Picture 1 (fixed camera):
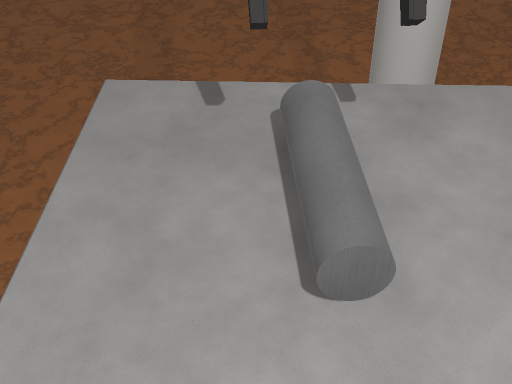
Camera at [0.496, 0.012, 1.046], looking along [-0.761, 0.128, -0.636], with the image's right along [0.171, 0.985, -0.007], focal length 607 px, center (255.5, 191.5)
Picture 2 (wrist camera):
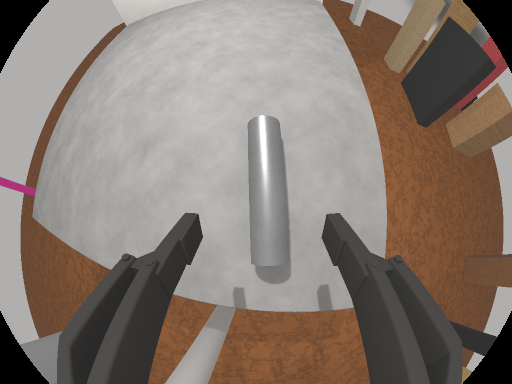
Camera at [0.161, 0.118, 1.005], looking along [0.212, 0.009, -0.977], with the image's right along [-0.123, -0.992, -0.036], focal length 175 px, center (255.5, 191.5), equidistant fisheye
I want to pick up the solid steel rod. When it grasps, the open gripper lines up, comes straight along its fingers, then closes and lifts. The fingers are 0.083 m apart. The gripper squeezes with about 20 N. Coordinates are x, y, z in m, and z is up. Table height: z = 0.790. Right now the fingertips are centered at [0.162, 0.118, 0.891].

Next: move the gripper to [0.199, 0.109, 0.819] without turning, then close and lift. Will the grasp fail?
Yes
